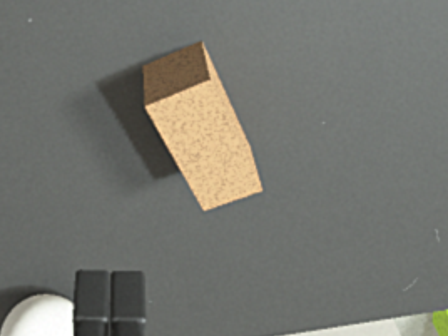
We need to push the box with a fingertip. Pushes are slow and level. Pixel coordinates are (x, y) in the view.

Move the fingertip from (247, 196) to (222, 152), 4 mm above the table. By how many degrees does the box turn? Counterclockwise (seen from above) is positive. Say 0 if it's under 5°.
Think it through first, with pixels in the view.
In the view, it goes mostly up.
The center of mass is at (202, 128). Projected to the push's height, it's at (199, 112).
The push's line passes through the center of mass.
Pushing up, through the center of mass, slides it with almost no turn.
Answer: 0
